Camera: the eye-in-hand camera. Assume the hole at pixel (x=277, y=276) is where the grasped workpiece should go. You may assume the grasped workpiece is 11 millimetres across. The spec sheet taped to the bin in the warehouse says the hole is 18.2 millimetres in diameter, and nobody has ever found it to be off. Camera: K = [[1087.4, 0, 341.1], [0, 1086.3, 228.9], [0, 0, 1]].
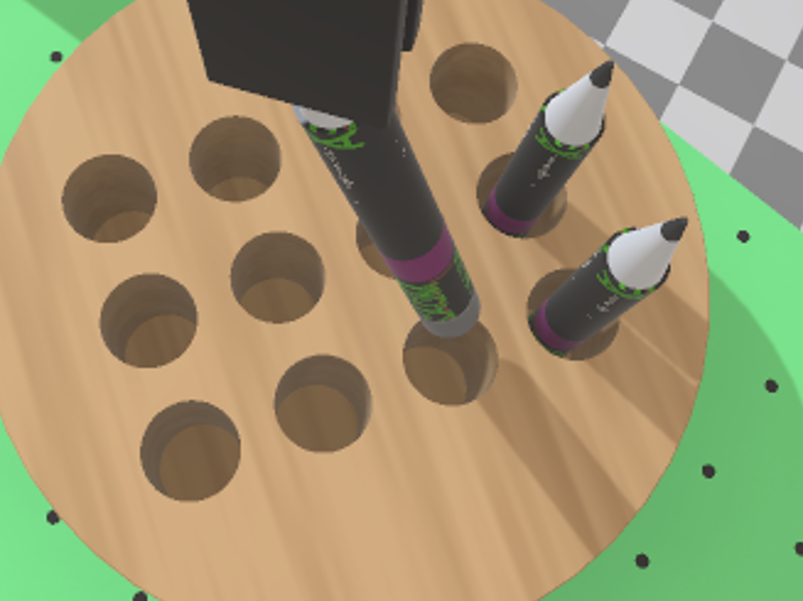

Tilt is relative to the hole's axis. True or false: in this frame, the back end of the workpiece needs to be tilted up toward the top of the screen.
False
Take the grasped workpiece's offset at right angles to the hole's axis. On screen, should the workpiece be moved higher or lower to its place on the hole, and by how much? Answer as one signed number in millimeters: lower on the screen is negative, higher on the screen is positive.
+9 mm
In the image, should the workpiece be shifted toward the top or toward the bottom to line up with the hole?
Toward the top
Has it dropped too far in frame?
Yes
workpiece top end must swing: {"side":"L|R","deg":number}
{"side":"R","deg":19}
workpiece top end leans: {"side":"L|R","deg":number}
{"side":"L","deg":19}
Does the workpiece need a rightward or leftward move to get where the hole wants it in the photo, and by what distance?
Leftward, 31 mm
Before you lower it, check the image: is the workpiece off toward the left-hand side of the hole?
No
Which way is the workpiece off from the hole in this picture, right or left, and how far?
Right, 31 mm
